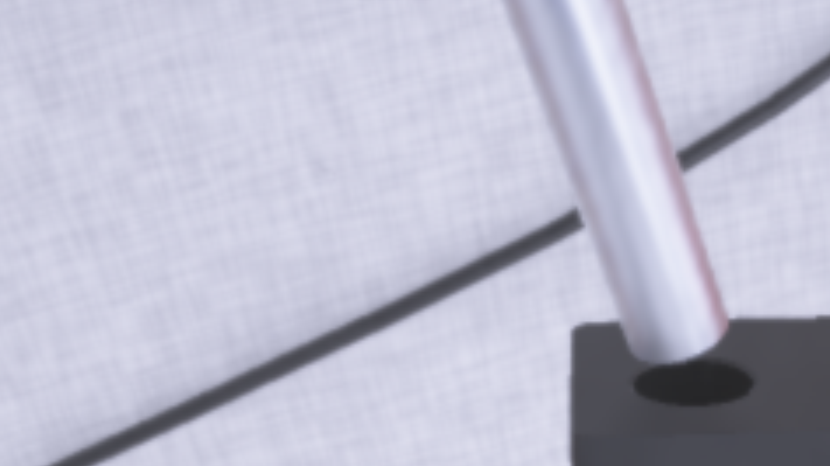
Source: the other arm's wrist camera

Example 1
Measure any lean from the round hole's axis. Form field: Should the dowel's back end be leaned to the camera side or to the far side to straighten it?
The back end should be leaned 12° to the far side.
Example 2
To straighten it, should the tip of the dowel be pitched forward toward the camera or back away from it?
The tip should be pitched forward toward the camera.
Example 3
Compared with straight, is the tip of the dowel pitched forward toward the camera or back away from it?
The tip is pitched back away from the camera.
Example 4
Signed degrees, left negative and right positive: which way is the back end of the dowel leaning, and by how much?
-15°
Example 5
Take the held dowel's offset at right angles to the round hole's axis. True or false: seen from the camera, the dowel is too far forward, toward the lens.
True
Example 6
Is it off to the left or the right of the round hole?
left
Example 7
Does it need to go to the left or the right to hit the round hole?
right
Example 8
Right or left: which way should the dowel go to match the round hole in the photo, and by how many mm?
Right, 1 mm
